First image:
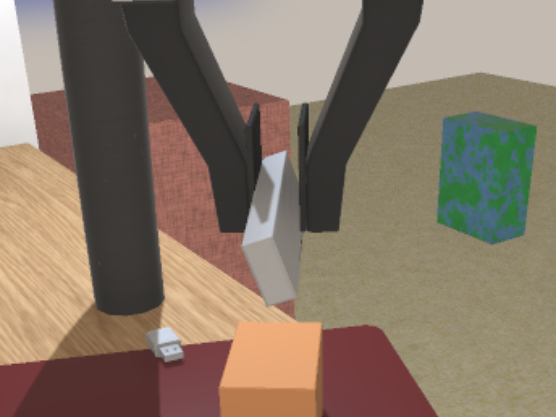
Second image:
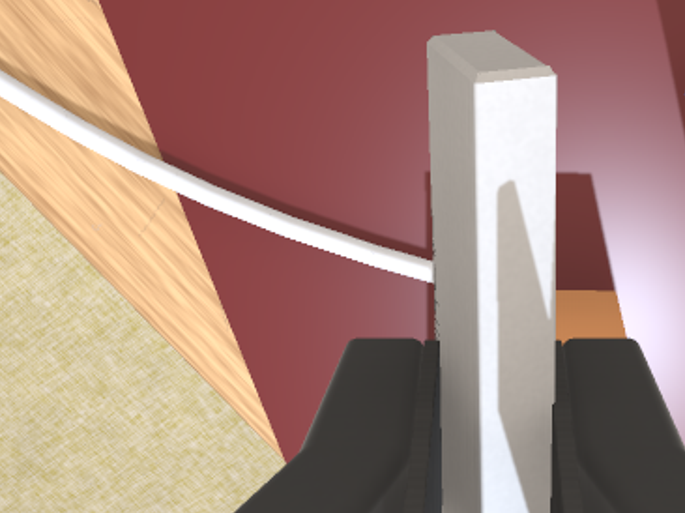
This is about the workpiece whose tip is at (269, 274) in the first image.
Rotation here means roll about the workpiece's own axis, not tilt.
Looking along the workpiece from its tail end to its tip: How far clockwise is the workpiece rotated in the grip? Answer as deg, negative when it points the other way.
+18

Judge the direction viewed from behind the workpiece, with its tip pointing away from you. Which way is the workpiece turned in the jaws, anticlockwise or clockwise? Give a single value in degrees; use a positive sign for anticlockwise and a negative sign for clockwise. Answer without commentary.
-18

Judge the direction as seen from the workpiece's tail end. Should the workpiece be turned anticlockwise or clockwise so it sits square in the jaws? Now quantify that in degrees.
anticlockwise, 18°

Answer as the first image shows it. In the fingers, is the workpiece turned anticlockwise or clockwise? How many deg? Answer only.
anticlockwise, 18°
